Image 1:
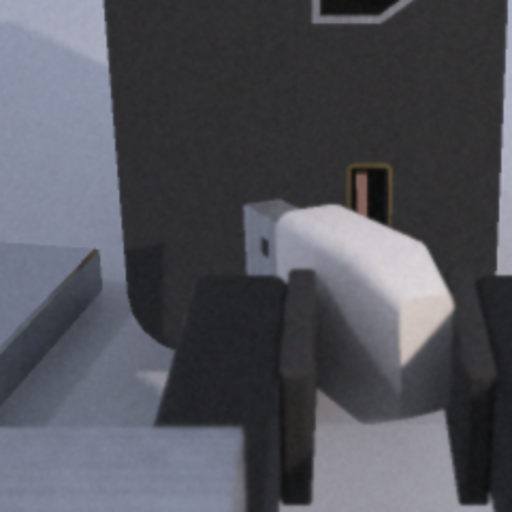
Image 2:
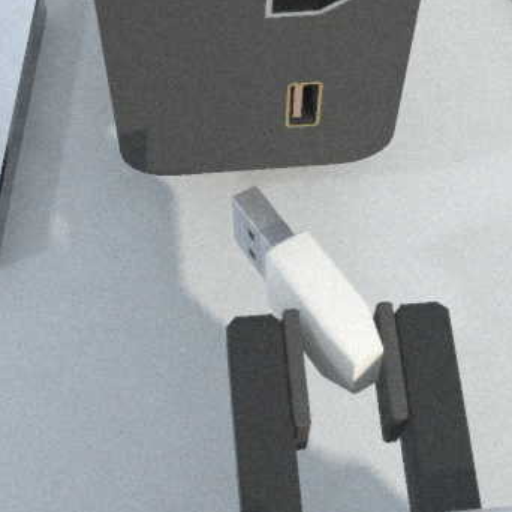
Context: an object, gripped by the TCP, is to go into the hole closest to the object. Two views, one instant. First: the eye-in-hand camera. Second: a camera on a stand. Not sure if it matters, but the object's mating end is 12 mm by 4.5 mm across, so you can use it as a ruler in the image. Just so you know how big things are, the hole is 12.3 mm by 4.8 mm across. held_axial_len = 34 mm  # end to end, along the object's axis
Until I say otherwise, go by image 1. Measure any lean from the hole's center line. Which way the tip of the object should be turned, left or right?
It should be turned to the right.

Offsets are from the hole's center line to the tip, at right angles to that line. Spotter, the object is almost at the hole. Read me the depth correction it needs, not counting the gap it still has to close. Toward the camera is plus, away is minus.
-3.1 mm

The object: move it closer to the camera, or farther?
Farther

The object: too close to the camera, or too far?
Too close

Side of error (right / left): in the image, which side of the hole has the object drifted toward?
Left

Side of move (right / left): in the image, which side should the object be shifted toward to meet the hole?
Right

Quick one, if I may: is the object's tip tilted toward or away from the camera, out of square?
Away

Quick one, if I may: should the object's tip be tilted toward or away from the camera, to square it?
Toward
